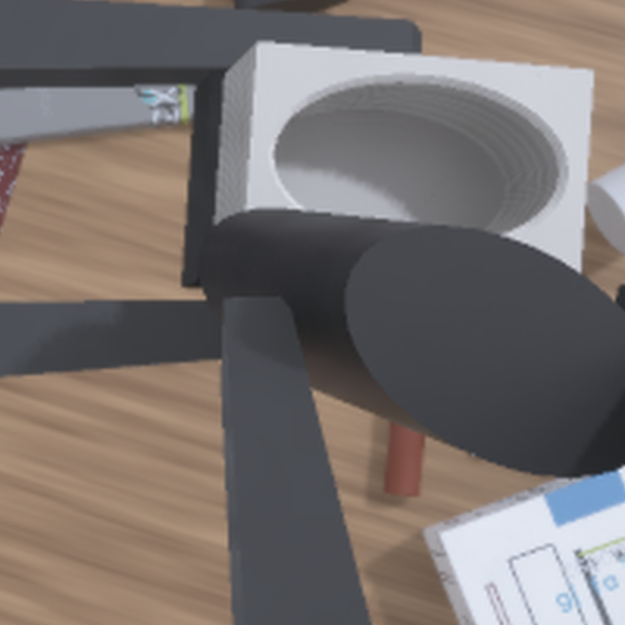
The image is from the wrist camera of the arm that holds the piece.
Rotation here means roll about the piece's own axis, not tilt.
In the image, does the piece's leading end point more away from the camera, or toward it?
away
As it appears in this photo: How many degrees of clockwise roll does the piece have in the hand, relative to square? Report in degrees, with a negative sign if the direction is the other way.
29.9
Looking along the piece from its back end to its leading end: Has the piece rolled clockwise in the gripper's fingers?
yes
